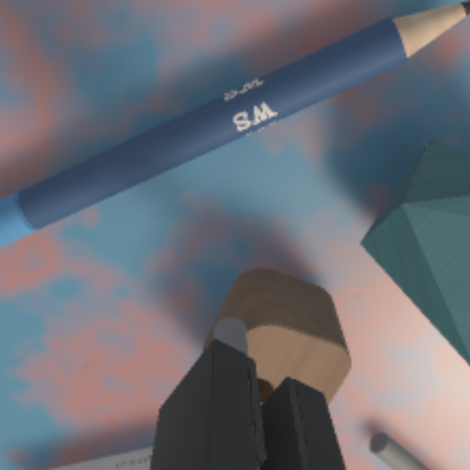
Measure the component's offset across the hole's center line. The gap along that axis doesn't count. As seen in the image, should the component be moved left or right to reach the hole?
Right
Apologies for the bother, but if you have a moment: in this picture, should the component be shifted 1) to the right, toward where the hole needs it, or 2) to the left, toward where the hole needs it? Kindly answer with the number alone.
1
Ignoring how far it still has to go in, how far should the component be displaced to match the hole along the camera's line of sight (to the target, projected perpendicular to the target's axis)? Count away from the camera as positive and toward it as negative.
+18.6 mm
